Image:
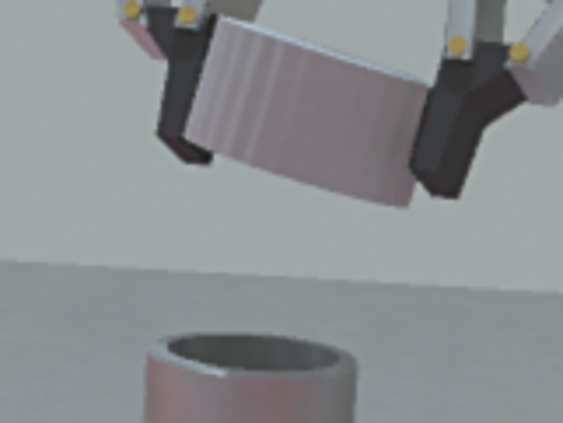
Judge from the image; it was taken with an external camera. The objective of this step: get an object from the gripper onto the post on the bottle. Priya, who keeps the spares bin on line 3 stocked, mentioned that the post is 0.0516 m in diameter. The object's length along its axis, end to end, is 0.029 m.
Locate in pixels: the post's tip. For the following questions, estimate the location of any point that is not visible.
(253, 352)
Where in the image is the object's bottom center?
(296, 171)
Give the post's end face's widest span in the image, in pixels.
203 px
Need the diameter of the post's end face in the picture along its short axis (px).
40 px
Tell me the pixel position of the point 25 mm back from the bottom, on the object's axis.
(328, 69)
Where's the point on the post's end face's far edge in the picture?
(255, 333)
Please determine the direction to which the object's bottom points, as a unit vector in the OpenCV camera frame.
[-0.30, 0.93, 0.23]
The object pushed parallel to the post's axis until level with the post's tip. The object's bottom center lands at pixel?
(283, 351)
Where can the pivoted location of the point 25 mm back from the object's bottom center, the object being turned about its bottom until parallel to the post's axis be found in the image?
(304, 65)
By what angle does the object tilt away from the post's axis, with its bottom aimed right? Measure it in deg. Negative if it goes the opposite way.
-13
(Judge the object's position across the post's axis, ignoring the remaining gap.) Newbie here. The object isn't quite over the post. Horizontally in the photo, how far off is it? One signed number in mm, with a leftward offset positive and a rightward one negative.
-7.3 mm
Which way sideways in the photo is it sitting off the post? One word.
right
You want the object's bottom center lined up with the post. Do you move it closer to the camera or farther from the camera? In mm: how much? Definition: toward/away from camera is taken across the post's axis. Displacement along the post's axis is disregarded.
Hard to tell from this view: probably between 7.0 mm closer and 11.0 mm farther. A closer look or another angle would help.
